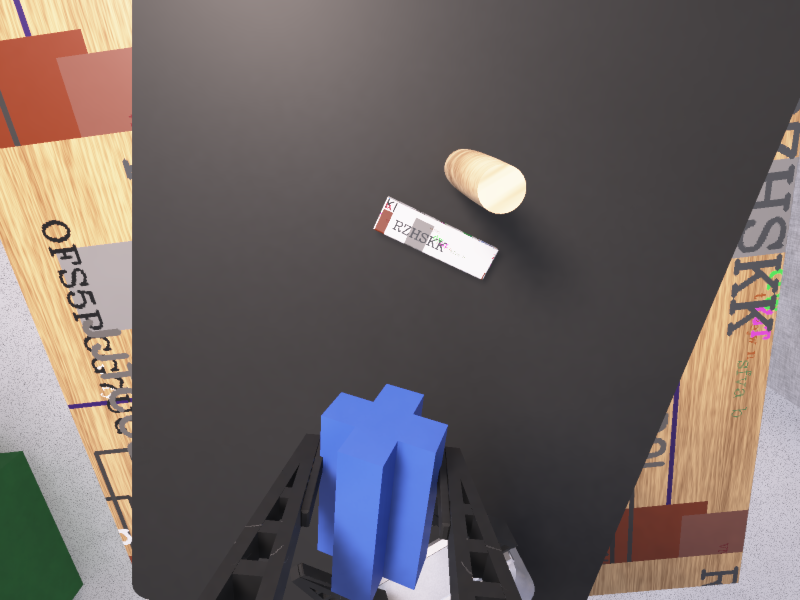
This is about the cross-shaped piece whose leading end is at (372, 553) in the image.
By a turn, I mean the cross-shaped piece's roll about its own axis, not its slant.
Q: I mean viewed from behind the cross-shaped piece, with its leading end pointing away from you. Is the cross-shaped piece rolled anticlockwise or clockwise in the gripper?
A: Clockwise

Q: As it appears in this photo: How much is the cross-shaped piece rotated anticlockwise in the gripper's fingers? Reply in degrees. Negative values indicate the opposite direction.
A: -19

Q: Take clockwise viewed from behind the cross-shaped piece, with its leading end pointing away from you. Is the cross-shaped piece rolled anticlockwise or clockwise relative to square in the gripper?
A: Clockwise

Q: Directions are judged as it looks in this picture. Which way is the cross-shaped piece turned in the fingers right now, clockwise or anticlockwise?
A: Clockwise
